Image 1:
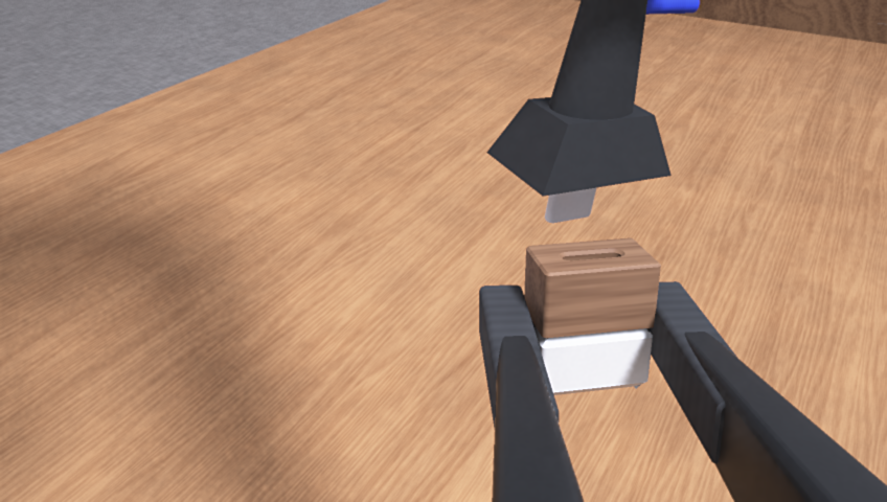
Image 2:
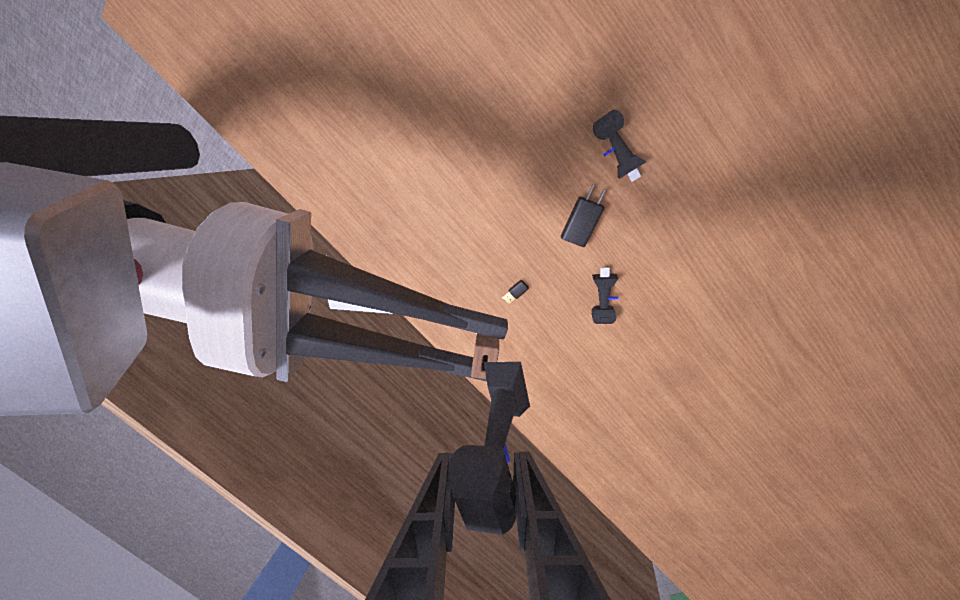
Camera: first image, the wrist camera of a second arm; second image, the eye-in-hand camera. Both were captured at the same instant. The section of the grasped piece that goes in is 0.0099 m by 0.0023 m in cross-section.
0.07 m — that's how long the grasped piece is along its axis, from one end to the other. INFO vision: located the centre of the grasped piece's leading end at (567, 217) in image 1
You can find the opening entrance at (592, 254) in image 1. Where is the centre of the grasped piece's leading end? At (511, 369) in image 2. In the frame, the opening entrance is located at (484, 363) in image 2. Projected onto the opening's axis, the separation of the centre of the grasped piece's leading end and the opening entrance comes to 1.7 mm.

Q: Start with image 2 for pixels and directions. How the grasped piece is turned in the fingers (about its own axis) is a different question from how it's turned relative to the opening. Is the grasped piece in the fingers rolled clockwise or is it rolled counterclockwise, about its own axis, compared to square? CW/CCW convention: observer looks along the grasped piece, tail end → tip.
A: counterclockwise
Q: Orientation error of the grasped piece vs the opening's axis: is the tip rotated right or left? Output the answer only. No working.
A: right
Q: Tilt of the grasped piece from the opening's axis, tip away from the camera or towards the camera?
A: towards
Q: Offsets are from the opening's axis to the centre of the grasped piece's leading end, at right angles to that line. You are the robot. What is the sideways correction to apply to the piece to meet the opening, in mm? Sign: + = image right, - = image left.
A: -13.0 mm
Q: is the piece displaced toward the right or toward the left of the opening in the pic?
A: toward the right
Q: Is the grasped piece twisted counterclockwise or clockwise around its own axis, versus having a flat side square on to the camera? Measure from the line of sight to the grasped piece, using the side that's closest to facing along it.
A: counterclockwise
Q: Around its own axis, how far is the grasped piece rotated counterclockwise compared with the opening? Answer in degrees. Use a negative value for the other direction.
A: 19
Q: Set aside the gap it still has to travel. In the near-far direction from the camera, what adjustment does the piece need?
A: Move it nearer the camera.
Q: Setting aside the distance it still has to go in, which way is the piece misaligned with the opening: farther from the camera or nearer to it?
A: Farther
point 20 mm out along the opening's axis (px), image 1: (600, 136)
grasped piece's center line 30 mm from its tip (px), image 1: (603, 53)
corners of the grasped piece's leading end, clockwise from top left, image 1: (543, 218), (584, 210), (591, 216), (550, 223)
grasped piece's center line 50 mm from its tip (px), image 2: (490, 461)
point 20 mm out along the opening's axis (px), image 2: (482, 391)
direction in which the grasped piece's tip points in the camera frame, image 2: [0.23, -0.50, 0.83]
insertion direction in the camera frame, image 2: [0.07, -0.45, 0.89]
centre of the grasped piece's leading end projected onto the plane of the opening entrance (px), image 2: (511, 367)
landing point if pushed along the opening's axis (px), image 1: (566, 226)
